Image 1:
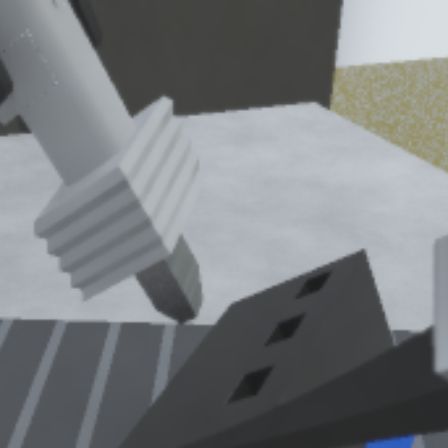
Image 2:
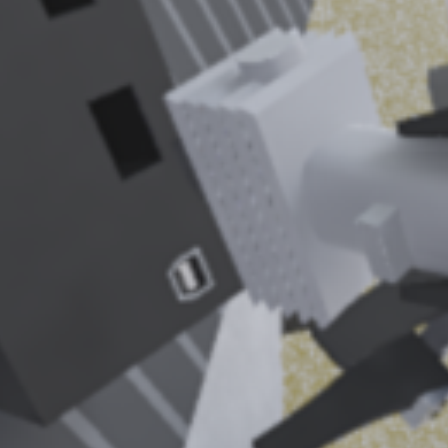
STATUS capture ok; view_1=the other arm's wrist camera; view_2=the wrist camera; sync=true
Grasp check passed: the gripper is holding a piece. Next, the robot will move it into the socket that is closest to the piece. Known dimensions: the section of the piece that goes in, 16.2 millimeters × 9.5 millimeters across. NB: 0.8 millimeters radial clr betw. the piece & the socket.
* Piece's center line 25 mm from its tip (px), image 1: (140,224)
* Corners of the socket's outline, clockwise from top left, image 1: (243,374), (274,364), (256,394), (224,404)
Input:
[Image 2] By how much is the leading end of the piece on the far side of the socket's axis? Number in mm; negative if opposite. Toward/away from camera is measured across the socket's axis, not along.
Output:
-2.7
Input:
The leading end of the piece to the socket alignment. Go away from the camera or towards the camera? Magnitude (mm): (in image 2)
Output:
Away, 2.7 mm
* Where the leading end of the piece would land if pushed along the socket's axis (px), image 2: (118,158)
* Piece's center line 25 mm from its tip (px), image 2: (277,173)
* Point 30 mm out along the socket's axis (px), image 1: (203,284)
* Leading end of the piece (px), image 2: (188,155)
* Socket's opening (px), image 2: (127,132)
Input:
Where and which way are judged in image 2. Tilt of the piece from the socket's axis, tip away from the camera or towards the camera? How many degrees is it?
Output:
Towards, 3°
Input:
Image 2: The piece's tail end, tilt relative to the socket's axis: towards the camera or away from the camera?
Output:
Away
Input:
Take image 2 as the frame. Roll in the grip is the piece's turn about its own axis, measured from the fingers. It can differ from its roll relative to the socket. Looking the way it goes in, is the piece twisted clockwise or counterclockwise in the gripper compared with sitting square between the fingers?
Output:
It's twisted counterclockwise in the gripper.
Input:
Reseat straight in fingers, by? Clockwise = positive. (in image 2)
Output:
+32°
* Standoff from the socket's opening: 25.6 mm
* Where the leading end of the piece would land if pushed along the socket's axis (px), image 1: (232,394)
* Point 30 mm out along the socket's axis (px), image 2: (211,127)
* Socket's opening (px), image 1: (249,384)
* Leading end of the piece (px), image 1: (192,312)
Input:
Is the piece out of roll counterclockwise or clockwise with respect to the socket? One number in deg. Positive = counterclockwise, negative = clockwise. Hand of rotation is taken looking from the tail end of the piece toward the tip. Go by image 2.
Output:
6
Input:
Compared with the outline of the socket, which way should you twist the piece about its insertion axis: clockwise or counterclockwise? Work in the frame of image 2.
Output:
Twist it clockwise.
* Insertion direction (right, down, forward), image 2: [-0.77, -0.04, 0.63]
